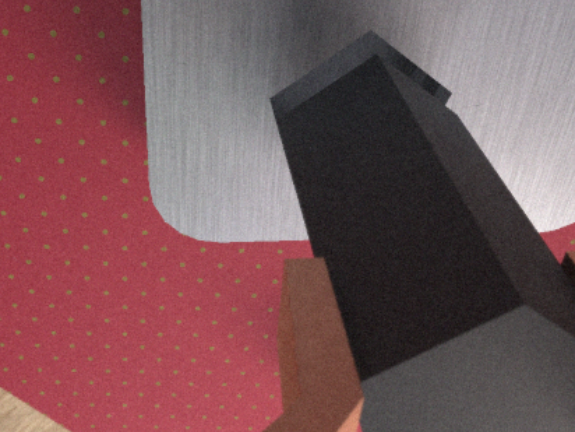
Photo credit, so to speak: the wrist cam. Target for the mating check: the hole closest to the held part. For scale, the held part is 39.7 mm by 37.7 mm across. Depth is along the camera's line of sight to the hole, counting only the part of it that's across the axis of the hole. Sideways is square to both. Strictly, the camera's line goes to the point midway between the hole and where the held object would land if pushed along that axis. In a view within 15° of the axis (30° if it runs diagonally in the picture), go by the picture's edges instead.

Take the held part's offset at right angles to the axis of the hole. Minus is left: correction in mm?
0.7 mm
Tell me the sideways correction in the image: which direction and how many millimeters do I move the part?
Right, 0.7 mm
